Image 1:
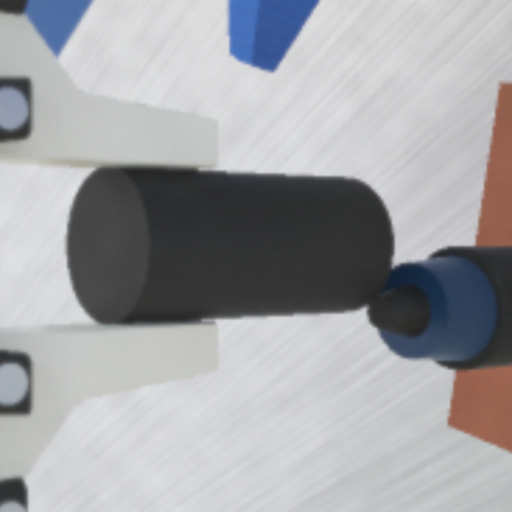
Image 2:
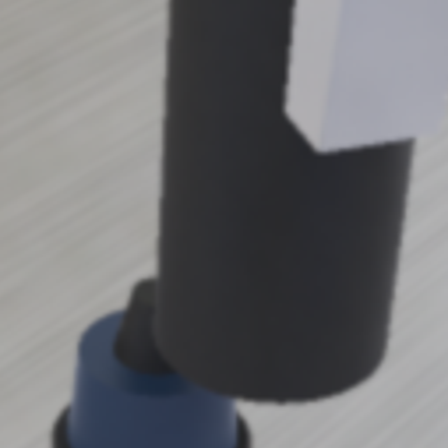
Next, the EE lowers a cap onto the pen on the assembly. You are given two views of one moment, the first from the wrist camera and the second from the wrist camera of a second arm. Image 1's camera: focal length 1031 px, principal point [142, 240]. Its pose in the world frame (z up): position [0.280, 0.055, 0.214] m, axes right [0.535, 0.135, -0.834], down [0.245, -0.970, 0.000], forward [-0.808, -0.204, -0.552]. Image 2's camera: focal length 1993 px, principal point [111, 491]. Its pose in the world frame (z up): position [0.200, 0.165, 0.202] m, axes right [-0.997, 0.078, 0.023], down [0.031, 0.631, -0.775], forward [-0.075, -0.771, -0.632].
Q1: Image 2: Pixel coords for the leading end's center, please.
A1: [270, 337]
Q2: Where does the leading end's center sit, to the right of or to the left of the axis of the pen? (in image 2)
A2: right
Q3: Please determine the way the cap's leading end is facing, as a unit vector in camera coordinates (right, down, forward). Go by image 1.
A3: [0.83, 0.00, 0.55]
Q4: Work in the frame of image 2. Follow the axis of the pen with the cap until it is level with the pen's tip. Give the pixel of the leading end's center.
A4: [270, 338]
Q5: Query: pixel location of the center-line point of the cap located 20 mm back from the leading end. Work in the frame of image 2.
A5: [289, 126]
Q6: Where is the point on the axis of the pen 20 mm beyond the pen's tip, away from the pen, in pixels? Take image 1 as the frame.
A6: [270, 318]
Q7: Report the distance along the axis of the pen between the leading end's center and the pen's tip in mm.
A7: 0.1 mm
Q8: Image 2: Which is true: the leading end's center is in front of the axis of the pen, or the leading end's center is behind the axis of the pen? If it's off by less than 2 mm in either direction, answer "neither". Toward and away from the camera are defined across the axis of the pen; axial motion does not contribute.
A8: in front
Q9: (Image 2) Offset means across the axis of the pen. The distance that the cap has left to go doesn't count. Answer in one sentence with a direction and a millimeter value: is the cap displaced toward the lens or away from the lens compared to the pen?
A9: It is displaced 6.1 mm toward the lens.
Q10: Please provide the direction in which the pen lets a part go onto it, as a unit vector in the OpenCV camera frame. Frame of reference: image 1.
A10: [0.83, 0.00, 0.55]
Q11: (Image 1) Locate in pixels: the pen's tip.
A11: [379, 312]
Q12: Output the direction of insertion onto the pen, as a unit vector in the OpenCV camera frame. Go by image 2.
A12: [-0.02, 0.77, 0.63]
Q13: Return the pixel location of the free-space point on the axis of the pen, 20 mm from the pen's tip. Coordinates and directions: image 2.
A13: [168, 83]
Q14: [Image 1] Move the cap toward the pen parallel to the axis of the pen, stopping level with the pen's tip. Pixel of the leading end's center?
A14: [345, 244]
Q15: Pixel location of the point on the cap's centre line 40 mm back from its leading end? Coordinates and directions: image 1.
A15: [111, 245]
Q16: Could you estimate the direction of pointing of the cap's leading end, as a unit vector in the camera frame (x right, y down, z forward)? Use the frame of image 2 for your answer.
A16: [-0.02, 0.77, 0.63]
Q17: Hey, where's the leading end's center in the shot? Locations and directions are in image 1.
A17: [344, 244]
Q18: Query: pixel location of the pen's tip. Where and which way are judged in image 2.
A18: [158, 291]
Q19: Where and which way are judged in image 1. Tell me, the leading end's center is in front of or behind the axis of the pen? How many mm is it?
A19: behind, 6.1 mm
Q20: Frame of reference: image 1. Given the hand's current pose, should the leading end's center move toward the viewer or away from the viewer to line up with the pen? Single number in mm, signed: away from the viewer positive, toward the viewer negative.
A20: -6.1
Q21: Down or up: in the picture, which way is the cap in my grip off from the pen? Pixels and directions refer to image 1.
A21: up
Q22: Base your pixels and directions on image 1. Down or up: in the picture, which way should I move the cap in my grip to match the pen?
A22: down
